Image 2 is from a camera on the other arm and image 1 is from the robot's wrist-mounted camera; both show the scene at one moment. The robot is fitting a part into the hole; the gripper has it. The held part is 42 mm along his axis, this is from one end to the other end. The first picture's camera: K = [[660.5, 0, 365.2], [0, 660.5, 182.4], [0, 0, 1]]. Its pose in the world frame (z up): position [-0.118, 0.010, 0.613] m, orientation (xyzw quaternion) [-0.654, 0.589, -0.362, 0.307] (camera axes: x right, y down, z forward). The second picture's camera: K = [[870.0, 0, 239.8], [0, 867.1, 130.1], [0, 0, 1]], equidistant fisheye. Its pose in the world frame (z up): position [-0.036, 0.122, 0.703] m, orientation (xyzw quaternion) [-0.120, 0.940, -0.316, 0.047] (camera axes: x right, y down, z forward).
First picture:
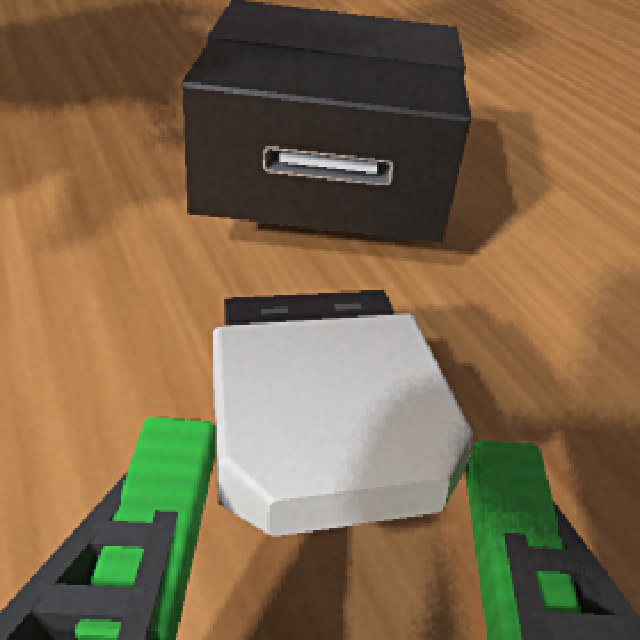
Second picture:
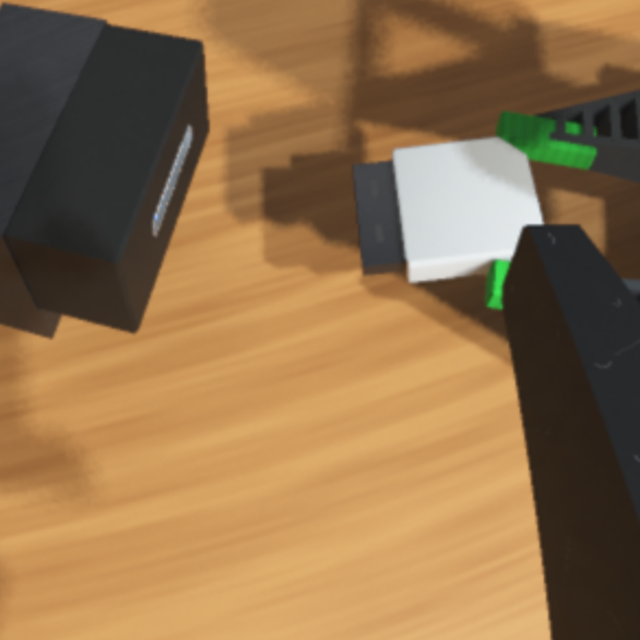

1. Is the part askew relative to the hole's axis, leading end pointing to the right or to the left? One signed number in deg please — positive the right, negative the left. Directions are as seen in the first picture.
-14
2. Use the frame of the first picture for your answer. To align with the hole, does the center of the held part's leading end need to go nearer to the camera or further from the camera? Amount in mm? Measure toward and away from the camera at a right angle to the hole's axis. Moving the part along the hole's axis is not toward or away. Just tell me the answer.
0.9 mm nearer
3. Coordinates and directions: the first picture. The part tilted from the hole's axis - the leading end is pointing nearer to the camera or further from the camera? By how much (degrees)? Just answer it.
11° further
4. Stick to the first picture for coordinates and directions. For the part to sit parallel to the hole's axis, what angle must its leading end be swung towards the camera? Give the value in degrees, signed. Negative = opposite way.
11
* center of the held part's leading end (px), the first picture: (306, 305)
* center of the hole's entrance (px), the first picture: (328, 166)
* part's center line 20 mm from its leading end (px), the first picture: (327, 382)
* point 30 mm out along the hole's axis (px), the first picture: (313, 248)
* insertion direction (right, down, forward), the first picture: [0.04, -0.55, 0.84]
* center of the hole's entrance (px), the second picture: (172, 179)
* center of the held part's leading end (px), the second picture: (357, 218)
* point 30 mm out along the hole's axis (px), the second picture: (295, 205)
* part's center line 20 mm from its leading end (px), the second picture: (442, 209)
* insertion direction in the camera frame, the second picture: [-0.97, -0.20, 0.16]
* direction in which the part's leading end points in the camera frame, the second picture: [-0.98, 0.12, 0.14]
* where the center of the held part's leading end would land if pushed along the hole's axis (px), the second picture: (173, 180)
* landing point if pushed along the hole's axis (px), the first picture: (329, 170)
